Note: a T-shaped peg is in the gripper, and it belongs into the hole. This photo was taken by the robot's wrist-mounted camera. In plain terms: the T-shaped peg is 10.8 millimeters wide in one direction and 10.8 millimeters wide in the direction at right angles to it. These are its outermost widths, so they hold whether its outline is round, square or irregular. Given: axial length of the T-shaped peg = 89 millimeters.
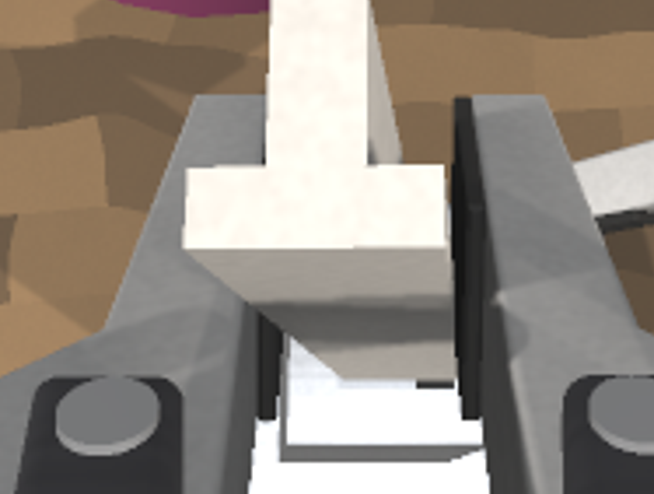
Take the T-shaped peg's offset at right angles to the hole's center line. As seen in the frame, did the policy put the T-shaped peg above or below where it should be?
Below
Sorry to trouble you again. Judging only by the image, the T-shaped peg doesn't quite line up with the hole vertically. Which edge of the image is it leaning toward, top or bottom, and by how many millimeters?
Bottom, 1 mm
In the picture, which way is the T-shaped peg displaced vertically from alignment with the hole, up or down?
Down
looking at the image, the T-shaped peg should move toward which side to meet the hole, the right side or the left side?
the right side
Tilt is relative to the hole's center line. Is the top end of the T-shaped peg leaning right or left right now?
Left
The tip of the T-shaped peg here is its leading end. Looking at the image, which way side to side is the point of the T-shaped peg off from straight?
Right
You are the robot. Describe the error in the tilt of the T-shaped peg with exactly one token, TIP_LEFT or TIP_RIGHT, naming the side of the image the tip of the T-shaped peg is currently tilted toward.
TIP_RIGHT
